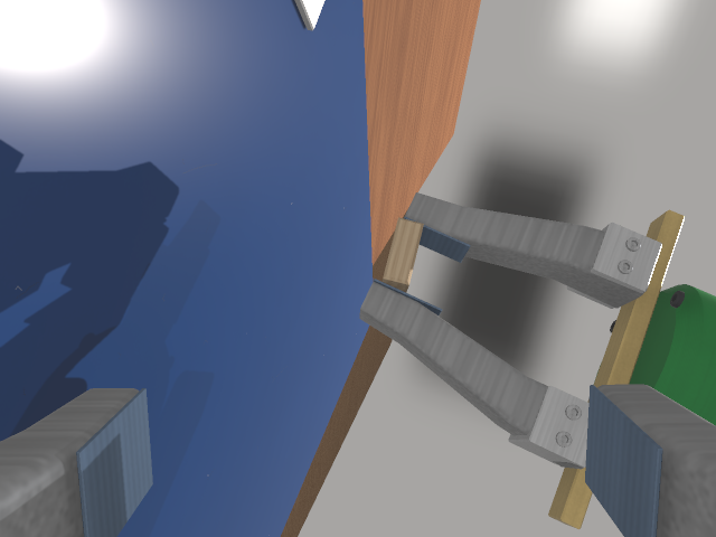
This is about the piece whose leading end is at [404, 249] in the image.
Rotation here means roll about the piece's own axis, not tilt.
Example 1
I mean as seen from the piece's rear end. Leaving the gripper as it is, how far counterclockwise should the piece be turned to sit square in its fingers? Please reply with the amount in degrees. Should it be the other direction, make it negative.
11
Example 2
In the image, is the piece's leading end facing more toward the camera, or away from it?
toward
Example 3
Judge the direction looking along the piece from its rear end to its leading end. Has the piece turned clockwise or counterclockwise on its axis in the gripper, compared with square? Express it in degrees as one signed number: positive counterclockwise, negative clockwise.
-11
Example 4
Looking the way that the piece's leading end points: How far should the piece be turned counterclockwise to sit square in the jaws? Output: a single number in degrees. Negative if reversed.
11
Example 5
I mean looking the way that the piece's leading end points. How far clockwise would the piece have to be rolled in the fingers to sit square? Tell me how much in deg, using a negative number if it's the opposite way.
-11
